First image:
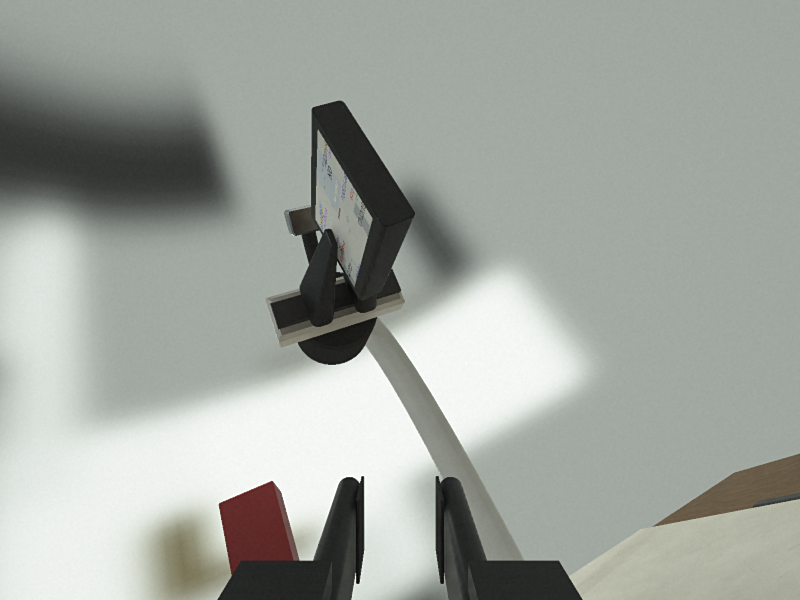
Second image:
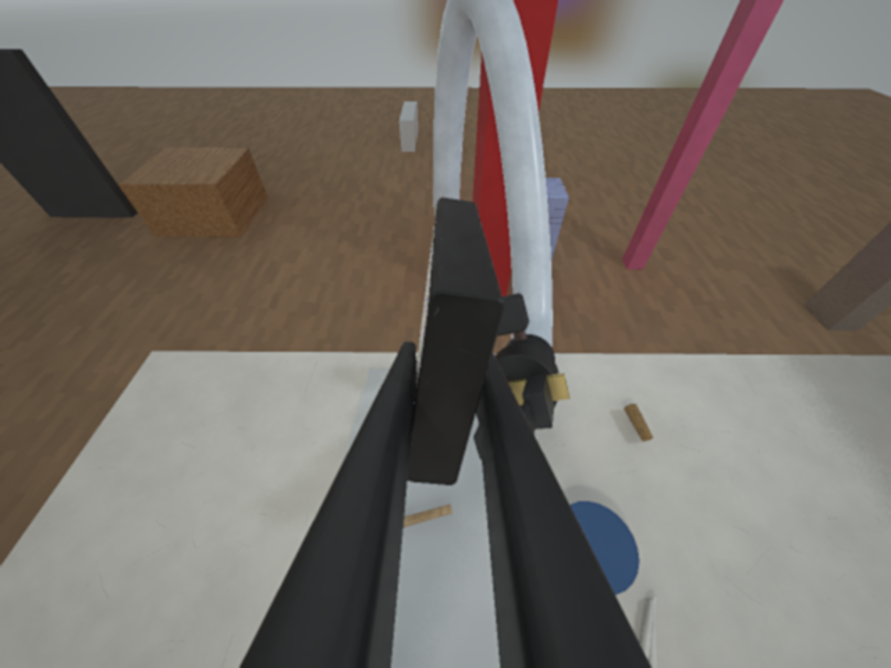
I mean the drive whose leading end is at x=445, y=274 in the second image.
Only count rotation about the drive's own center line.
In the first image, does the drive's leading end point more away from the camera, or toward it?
Toward

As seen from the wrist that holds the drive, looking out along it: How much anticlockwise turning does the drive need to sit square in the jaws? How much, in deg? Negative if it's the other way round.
8
